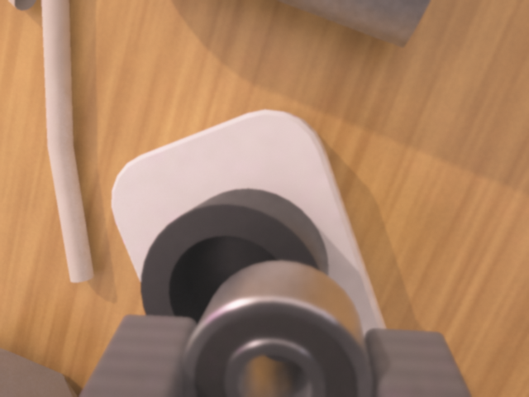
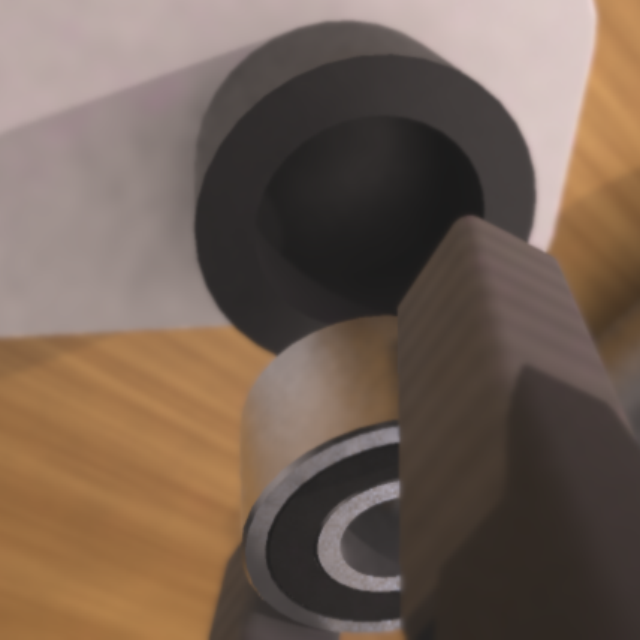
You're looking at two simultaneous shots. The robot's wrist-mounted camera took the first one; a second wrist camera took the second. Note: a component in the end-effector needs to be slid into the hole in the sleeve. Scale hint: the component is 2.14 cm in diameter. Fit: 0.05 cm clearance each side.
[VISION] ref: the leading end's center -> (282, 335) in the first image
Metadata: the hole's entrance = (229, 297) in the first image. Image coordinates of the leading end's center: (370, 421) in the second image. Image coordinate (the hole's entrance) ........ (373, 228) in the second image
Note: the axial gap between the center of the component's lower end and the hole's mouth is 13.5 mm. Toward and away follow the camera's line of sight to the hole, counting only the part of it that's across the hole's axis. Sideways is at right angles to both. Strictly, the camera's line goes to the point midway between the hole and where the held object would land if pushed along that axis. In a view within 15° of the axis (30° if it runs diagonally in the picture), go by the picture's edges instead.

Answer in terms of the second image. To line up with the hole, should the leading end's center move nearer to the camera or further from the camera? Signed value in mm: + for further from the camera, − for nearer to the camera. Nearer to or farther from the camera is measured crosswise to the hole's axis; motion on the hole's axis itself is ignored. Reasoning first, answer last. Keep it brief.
The second image: leading end at (370, 421), hole at (373, 228)
The first image: leading end at (282, 335), hole at (229, 297)
Let g be the gap along the axis, d the offset away from the second image's camera, and s the offset to the right in the second image
s ≈ -6.6 mm
In the second image it looks 13.9 mm out along the axis: 0.51 g + 0.86 d + 0.09 s = 13.9
In the first image it looks 0.4 mm out along the axis: 0.48 g - 0.85 d - 0.23 s = 0.4
Solving: g = 13.4 mm, d = 8.9 mm
=> -8.9
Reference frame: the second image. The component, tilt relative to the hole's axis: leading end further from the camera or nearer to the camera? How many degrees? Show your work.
Leading end at (370, 421)
10 mm back along its center line: (396, 529)
If it were straight, that would be at (403, 524)
The difference has a component of 2.0 px further from the camera
At about 9.82 px/mm, that's 2.0 / 9.82 = 0.2 mm
Its back end leans asin(0.2 / 10) = 1° that way, so its leading end points nearer to the camera
=> nearer, 1 degree
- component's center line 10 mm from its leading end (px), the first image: (274, 383)
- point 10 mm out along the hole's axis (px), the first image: (211, 326)
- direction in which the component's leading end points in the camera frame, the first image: [0.12, -0.21, 0.97]
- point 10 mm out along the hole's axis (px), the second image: (402, 284)
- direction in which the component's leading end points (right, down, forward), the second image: [-0.15, -0.44, 0.89]
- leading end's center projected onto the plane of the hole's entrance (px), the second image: (339, 326)
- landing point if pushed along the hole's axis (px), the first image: (293, 294)
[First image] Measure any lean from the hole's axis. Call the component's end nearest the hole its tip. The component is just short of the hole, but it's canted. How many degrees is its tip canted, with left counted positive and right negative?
+4°
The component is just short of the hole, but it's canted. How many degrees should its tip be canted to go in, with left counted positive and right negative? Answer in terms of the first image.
-4°
